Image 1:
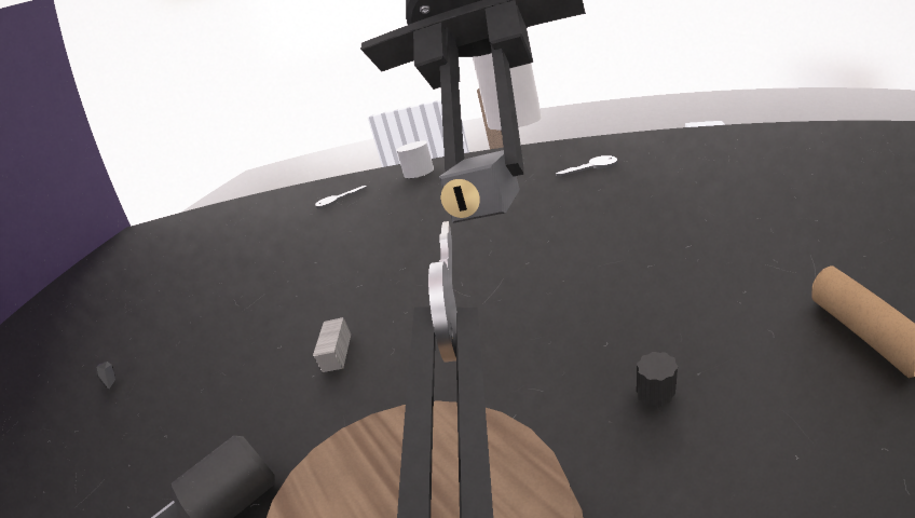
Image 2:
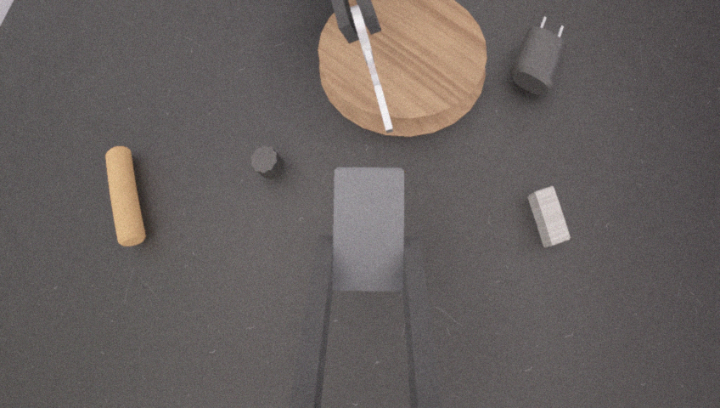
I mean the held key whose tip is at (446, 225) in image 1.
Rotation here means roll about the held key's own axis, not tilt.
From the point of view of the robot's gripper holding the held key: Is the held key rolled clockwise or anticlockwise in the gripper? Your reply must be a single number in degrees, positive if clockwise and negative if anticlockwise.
-11
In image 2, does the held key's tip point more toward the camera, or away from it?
Toward
